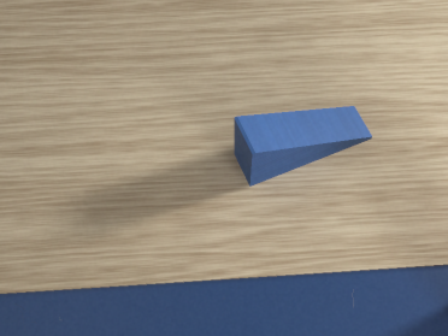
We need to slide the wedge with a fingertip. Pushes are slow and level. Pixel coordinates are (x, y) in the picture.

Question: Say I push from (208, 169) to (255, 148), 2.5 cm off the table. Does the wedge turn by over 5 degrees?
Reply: No
